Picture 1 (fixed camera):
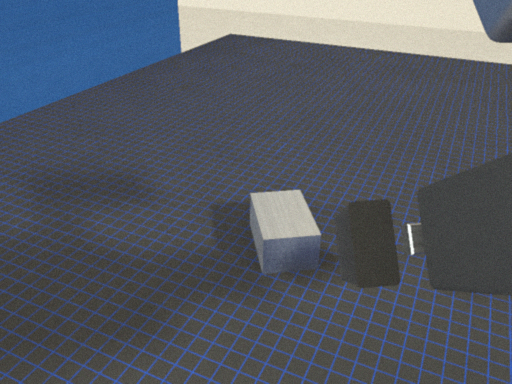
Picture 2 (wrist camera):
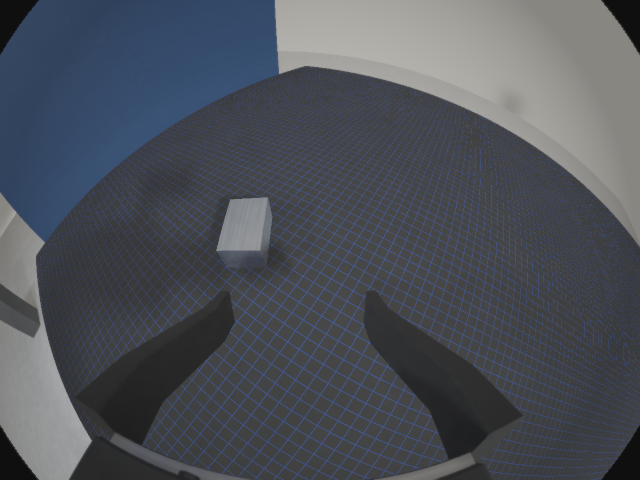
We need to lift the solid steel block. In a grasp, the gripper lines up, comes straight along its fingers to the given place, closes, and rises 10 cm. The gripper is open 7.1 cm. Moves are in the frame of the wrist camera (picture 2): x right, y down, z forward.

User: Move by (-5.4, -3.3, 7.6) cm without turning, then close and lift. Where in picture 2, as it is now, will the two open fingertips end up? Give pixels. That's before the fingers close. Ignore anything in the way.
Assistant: (208, 243) and (284, 242)

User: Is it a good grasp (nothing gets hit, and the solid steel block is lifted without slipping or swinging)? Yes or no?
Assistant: Yes
